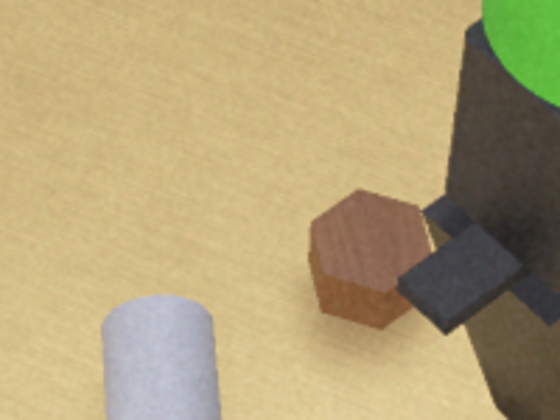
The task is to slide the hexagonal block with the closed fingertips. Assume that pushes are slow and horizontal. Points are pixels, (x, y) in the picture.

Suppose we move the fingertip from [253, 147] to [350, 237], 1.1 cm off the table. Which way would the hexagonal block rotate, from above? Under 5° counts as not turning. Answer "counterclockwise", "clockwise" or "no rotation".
no rotation
